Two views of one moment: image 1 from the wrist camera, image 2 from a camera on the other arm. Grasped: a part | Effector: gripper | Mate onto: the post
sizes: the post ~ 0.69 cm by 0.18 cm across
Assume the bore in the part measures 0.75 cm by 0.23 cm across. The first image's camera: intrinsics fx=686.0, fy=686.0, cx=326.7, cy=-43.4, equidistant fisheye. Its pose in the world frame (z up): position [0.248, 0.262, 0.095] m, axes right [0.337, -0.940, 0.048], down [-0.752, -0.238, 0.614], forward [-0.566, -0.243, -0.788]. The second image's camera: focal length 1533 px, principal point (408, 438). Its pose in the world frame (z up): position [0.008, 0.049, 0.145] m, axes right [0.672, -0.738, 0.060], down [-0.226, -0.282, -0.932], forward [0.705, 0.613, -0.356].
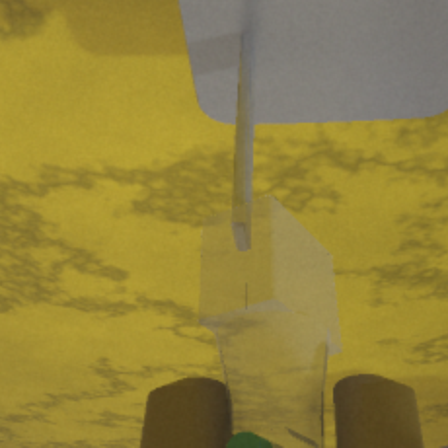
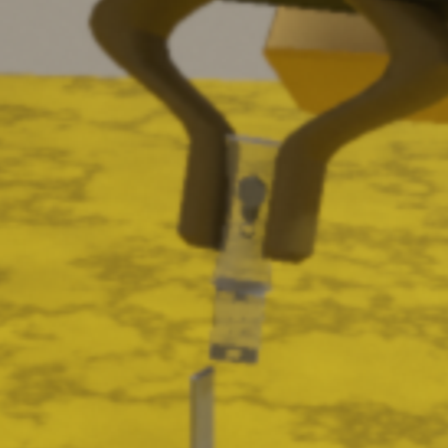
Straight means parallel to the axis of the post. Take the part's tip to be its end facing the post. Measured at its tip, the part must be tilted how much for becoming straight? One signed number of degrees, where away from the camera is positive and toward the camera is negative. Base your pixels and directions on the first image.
-7°

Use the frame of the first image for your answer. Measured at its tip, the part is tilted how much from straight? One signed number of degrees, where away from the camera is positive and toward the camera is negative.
+7°

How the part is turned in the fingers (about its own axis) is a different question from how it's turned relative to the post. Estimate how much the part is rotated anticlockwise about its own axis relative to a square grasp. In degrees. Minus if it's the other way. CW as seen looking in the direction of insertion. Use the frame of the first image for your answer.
27

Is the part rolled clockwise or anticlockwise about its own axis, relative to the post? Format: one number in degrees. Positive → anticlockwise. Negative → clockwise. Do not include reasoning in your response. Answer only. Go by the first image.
27

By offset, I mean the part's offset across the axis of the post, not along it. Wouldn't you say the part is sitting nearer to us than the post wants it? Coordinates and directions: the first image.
Yes

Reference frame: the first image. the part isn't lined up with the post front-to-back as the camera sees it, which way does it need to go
back, away from the camera

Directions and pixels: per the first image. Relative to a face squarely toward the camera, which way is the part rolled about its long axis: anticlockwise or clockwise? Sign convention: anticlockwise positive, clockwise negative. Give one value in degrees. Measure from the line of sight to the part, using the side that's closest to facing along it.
30

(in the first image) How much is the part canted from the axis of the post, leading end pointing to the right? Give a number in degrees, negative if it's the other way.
-1
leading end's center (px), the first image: (269, 238)
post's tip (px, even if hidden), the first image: (241, 239)
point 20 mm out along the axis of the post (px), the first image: (237, 404)
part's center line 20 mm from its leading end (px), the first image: (276, 409)
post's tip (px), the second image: (202, 371)
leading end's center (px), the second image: (233, 354)
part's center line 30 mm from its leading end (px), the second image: (252, 186)
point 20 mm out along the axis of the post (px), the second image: (203, 261)
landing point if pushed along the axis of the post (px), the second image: (233, 367)
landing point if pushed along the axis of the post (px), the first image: (269, 218)

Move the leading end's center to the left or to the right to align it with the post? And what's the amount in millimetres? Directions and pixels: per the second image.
left, 5.5 mm

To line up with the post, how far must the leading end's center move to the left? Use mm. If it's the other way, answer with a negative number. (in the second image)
5.5
